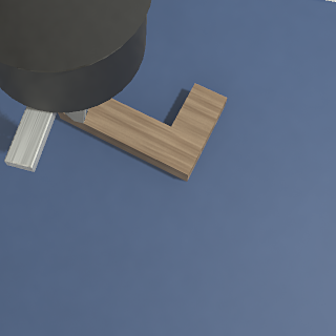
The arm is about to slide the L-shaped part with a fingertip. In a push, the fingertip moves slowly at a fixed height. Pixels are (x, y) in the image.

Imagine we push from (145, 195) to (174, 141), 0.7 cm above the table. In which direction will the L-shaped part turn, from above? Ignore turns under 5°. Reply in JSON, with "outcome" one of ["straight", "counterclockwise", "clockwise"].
{"outcome": "counterclockwise"}
